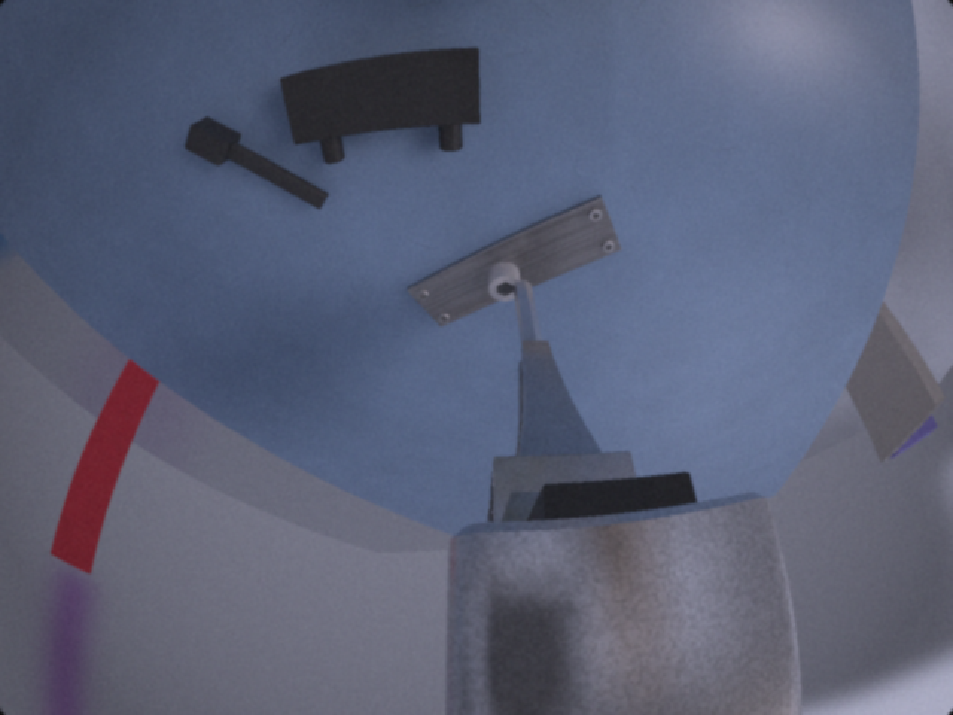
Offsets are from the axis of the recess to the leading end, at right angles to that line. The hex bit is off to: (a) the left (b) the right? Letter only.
b

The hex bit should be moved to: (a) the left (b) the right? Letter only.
a

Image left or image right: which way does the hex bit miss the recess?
Image right

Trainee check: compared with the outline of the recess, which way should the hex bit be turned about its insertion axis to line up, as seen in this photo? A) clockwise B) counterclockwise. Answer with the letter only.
B

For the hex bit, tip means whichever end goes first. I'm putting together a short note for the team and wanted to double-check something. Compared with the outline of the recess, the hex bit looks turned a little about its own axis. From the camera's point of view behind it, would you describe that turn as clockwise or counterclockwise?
Clockwise

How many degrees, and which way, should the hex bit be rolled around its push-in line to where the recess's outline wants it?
13° counterclockwise.
